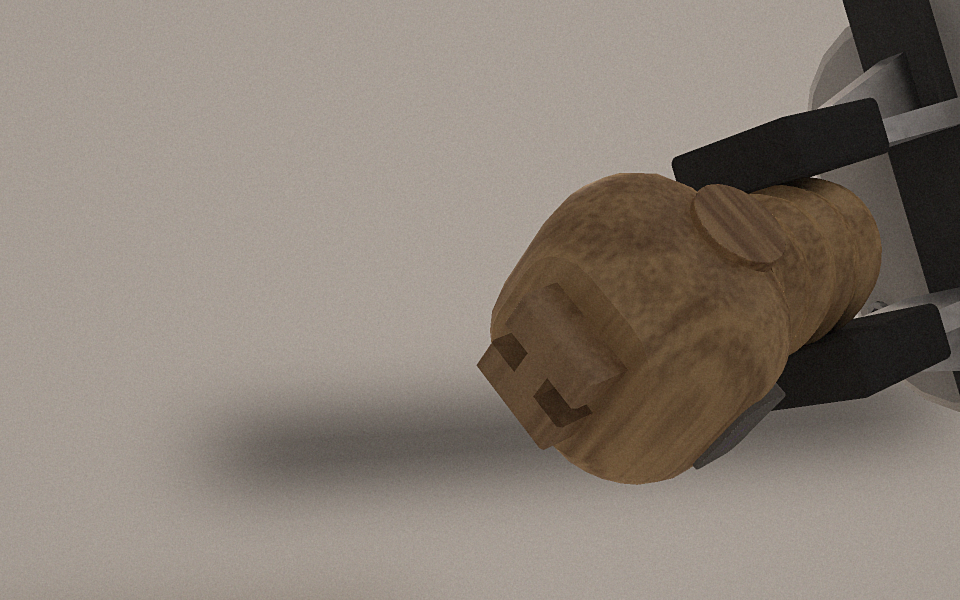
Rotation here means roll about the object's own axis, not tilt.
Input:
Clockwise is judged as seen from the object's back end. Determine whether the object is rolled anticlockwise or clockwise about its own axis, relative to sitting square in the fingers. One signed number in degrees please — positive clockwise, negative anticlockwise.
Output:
+29

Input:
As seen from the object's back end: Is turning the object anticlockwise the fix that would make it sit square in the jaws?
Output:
yes

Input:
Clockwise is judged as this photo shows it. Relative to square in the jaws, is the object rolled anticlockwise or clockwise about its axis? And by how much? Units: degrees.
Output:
anticlockwise, 29 degrees

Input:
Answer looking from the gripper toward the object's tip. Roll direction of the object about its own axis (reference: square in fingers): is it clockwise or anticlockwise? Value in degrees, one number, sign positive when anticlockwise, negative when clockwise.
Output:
-29
